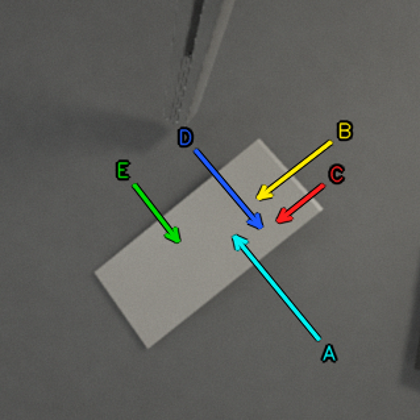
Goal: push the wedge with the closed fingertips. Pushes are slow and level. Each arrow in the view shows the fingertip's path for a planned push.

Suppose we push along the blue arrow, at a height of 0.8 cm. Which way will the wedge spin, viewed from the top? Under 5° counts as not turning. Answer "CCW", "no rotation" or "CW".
CW
